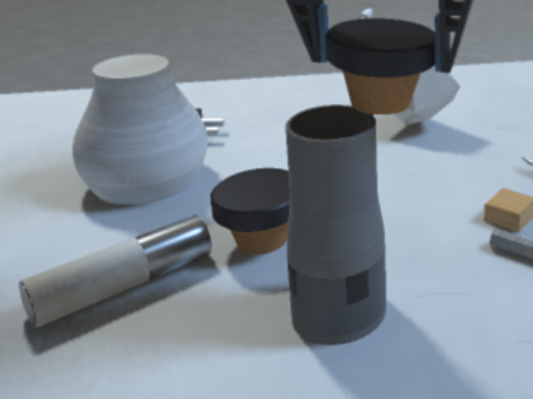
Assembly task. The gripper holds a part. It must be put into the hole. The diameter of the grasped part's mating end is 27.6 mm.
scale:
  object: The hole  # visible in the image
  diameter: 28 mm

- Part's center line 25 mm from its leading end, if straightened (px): (379, 37)
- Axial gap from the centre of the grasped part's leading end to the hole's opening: 4.4 mm
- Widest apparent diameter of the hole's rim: 82 px
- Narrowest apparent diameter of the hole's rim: 33 px
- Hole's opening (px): (331, 121)
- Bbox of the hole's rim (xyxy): [289, 105, 371, 139]
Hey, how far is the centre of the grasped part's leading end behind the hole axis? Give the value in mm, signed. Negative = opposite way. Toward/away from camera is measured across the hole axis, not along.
4.2
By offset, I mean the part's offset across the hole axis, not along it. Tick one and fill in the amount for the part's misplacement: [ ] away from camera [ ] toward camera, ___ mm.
Away from camera, 4.2 mm
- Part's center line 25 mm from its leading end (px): (383, 37)
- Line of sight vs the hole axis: 65 degrees
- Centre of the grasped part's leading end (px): (380, 103)
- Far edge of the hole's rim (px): (331, 105)
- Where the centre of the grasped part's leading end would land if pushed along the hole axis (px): (380, 114)
